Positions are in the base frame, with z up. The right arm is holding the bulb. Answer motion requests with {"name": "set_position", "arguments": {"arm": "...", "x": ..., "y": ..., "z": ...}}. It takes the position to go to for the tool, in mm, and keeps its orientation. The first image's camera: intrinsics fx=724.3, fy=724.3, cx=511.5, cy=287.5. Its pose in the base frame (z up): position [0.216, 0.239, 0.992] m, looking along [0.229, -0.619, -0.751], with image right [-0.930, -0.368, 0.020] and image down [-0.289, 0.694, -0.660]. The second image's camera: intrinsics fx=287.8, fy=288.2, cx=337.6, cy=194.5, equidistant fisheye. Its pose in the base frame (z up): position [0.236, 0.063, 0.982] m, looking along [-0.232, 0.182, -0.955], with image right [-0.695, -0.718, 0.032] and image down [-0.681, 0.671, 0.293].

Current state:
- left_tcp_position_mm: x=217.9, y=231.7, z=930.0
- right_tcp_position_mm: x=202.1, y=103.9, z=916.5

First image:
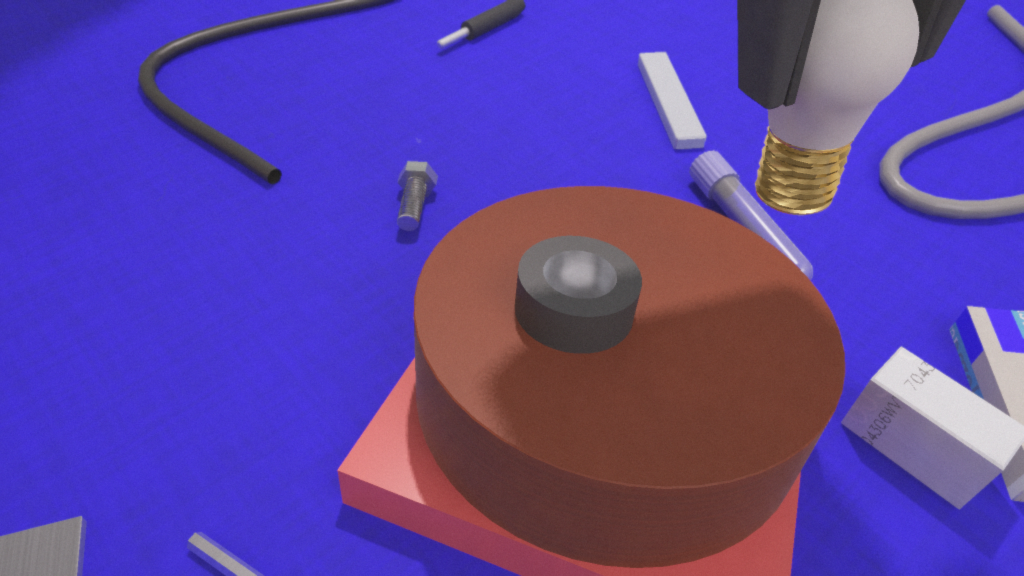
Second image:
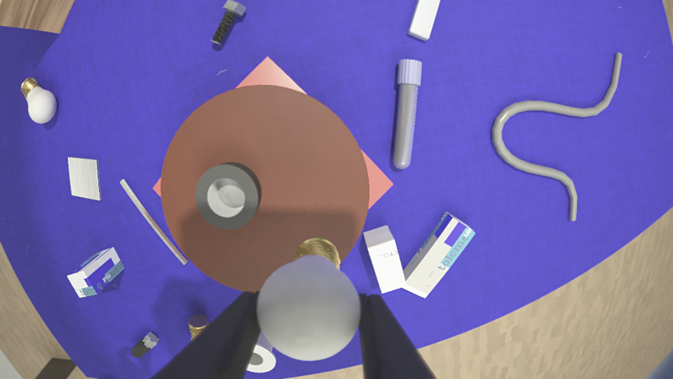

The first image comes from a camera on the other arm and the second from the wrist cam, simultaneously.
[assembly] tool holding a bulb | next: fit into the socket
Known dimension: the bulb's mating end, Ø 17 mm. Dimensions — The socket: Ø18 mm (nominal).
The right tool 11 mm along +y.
{"name": "set_position", "arguments": {"arm": "right", "x": 202.1, "y": 114.9, "z": 916.5}}
